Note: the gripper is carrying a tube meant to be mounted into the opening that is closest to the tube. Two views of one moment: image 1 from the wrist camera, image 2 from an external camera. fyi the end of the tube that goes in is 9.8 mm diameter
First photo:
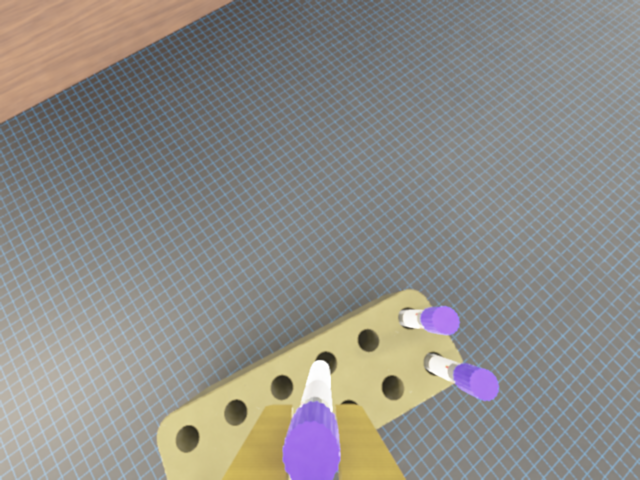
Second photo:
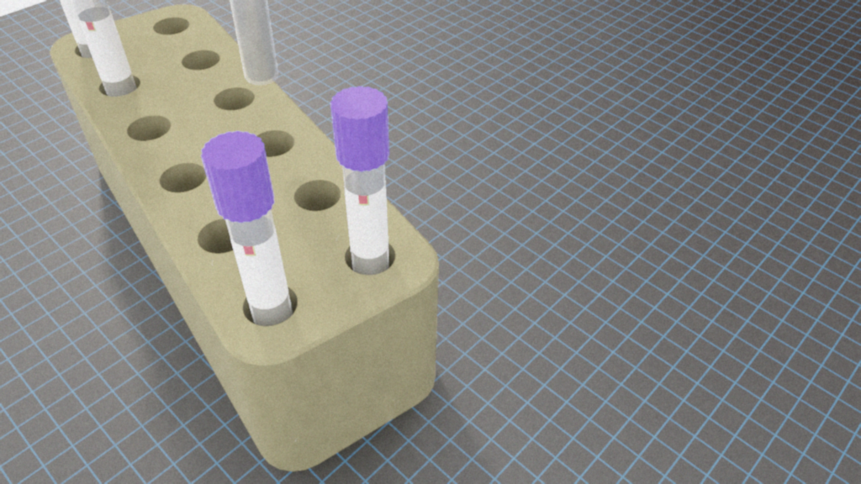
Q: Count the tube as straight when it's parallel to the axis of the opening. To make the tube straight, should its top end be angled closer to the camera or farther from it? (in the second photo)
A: It should be angled closer to the camera.

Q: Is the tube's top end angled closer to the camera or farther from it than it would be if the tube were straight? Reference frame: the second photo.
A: It's angled farther from the camera.

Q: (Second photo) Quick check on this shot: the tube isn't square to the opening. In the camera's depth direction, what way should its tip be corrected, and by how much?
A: Away from the camera, 2.4°

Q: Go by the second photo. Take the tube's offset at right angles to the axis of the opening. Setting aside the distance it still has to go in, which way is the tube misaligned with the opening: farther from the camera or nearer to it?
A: Farther

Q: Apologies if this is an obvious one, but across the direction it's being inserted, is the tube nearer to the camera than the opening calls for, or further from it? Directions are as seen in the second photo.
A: further

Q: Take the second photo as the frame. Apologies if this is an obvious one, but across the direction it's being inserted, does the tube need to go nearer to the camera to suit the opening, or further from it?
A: nearer
